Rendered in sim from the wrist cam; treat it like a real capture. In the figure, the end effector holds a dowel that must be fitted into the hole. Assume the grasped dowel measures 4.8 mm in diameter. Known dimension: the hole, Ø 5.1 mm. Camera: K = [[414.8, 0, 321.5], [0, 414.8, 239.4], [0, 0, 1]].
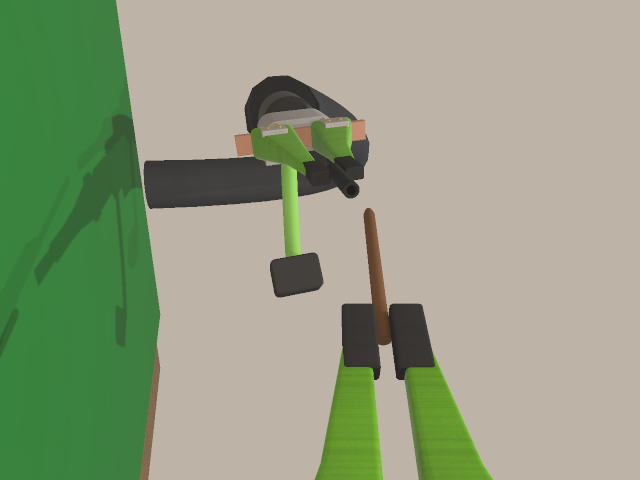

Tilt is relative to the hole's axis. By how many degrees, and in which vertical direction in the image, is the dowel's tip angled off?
15.0° up
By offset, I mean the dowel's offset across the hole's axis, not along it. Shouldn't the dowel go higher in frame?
Yes
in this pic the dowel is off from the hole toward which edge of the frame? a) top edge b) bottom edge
b
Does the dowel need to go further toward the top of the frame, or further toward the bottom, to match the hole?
Further toward the top
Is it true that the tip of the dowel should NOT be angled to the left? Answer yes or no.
no
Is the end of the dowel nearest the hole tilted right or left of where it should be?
right
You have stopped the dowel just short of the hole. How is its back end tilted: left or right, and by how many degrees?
Left, 14.0°
